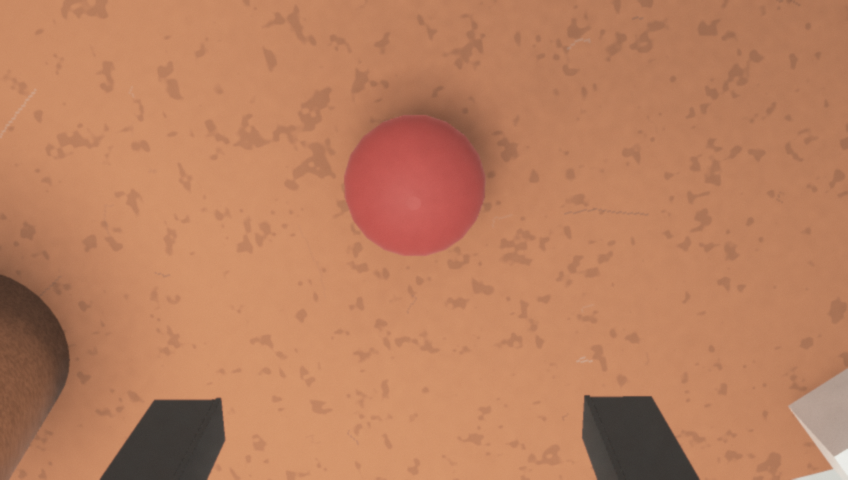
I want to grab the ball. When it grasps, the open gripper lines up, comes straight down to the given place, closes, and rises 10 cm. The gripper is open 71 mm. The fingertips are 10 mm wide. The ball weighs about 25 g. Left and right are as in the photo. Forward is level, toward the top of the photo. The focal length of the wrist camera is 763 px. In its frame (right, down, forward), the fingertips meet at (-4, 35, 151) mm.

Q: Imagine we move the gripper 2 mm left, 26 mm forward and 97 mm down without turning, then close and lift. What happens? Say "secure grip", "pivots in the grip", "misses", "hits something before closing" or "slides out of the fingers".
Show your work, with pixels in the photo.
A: Open fingertips: (290, 183) and (519, 181)
Their height above the table: 19 mm
Way in: clear.
The fingers overlap it by 24 mm from their tips.
Width at the pads: 42 mm
Once gripped, the pads press on it head-on.
Weight: about 25 g
Center of mass: (414, 185), 1 mm horizontally from the middle of where it's gripped
The pads can hold that.
Answer: secure grip
